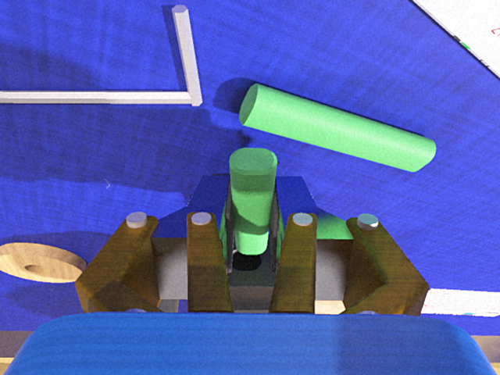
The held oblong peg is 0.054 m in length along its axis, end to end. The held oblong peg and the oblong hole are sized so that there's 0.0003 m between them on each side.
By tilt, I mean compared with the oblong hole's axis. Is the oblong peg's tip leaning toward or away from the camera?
It's leaning away from the camera.
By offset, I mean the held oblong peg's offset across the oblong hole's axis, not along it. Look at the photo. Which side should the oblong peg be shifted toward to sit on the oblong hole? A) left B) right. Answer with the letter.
A
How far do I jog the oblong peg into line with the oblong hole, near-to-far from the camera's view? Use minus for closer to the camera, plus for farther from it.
-2 mm
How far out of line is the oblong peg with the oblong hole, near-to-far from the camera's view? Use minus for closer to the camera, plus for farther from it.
+2 mm
